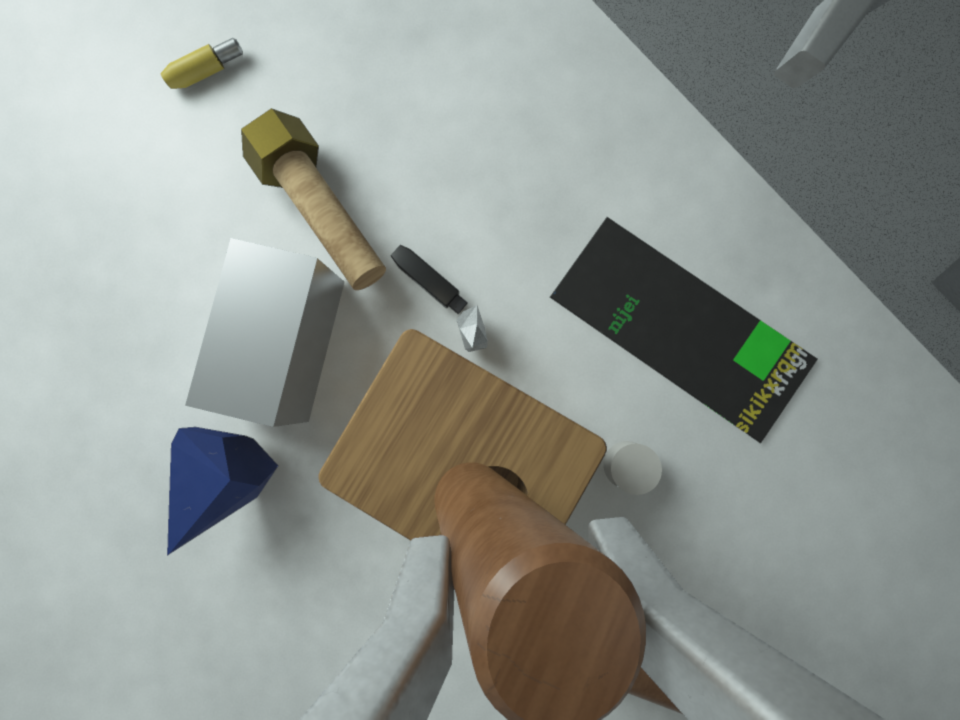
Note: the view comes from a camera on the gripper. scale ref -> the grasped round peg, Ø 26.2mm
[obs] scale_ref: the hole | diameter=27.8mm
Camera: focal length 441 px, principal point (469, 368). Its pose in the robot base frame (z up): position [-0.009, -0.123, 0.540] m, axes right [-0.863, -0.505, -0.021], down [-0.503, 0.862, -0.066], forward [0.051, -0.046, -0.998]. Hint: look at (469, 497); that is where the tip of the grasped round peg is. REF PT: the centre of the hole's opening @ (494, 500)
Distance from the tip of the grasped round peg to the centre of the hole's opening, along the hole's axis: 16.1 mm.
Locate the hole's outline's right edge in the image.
(528, 501)
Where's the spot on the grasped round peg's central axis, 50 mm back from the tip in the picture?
(495, 537)
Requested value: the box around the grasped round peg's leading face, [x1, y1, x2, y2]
[439, 467, 499, 528]
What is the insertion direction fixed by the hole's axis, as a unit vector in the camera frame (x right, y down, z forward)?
[0.02, 0.07, 1.00]
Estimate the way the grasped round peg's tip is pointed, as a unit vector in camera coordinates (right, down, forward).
[-0.13, 0.09, 0.99]
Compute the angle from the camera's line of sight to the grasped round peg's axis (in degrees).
13 deg
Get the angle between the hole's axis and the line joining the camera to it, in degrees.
13 deg
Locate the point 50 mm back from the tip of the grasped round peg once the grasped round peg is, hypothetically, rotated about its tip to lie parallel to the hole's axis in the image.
(465, 542)
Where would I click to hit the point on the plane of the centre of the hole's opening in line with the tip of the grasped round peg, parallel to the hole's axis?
(470, 488)
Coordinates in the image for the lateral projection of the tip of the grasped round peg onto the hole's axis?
(495, 511)
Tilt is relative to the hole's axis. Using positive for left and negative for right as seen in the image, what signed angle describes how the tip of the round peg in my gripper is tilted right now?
9°
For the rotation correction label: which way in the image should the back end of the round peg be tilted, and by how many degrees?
Left, 9°
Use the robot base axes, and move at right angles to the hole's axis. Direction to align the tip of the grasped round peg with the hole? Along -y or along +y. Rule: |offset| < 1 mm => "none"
none
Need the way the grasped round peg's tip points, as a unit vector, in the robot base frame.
[0.12, 0.10, -0.99]
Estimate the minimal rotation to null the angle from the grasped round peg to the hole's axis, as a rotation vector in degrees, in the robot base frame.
[-6, 7, 0]
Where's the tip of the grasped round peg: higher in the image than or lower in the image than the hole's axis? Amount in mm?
higher, 4.7 mm
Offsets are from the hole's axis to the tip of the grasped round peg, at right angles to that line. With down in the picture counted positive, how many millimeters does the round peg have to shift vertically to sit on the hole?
4.7 mm
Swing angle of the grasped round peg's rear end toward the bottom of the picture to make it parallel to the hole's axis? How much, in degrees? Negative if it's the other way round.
1
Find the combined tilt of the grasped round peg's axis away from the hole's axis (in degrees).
9 deg
